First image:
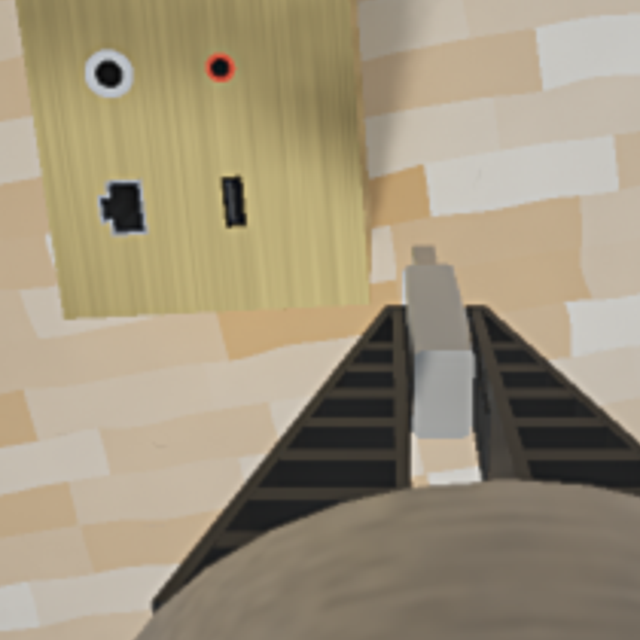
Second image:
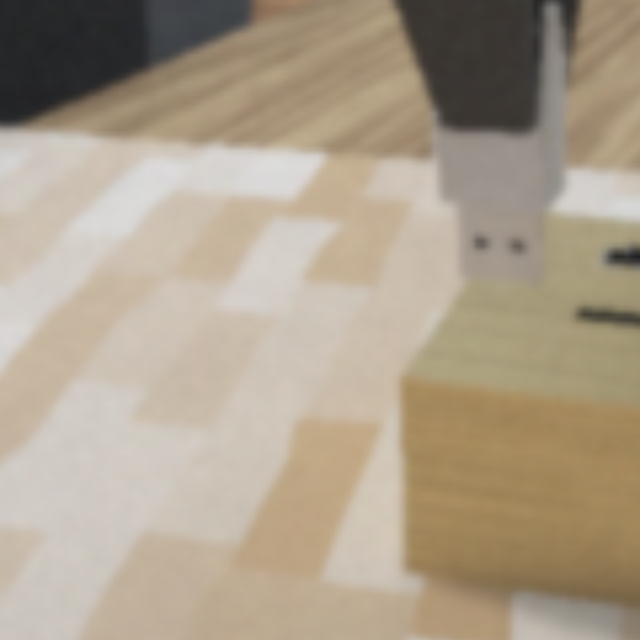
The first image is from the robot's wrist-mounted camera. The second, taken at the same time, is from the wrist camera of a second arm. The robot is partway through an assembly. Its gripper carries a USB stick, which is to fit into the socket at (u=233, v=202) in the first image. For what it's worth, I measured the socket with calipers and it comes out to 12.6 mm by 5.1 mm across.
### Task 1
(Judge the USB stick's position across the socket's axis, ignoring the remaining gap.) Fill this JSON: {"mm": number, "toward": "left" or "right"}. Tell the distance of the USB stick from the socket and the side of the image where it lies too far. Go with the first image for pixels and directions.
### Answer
{"mm": 43.1, "toward": "right"}
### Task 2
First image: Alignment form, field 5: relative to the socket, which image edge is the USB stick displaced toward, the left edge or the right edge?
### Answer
Right edge
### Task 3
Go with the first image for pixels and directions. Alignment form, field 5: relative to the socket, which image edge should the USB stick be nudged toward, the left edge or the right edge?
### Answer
Left edge
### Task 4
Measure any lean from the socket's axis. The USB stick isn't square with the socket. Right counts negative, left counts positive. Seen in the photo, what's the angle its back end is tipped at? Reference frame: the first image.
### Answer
-2.3°
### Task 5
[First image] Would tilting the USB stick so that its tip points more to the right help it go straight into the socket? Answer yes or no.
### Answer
yes
